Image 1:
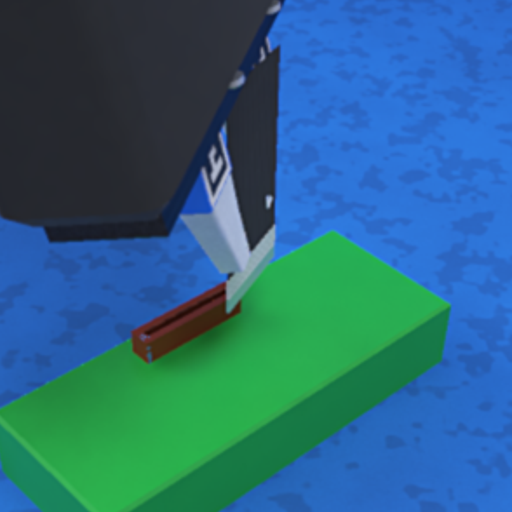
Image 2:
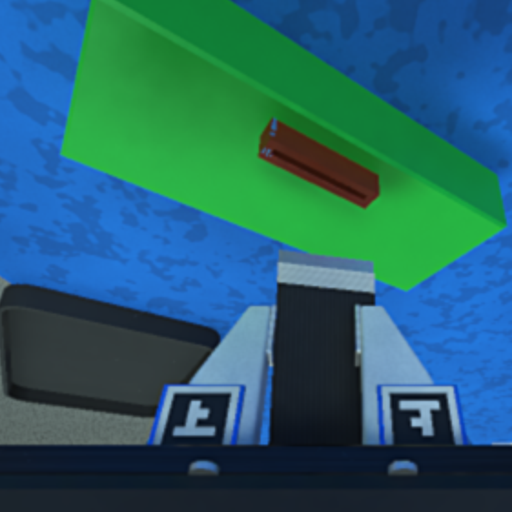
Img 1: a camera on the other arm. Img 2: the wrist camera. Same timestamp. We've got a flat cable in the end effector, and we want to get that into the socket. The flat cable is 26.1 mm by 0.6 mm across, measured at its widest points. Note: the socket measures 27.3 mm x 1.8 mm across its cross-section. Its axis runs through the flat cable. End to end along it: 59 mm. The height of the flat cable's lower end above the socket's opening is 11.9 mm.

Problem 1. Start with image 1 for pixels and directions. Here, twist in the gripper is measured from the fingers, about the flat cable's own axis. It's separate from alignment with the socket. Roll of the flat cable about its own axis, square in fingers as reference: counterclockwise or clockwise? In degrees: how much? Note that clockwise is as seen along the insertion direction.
13 degrees clockwise

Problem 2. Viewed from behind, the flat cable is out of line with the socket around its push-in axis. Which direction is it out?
Counterclockwise

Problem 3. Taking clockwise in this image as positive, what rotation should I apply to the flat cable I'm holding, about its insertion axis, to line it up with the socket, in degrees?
+22°

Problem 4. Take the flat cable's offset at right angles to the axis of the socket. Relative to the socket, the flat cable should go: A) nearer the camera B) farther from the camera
B

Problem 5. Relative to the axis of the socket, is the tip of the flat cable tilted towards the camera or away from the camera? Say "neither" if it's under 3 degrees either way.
neither
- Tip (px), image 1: [251, 283]
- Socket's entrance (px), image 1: [187, 311]
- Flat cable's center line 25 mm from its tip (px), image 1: [252, 200]
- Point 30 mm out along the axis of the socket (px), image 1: [184, 216]
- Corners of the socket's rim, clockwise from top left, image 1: [143, 331], [224, 288], [229, 291], [148, 335]
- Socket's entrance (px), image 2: [322, 177]
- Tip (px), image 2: [326, 256]
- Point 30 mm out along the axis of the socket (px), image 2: [320, 278]
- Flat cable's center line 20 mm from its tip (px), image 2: [326, 321]
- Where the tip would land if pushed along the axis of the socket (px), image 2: [327, 221]
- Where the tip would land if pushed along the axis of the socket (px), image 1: [250, 319]
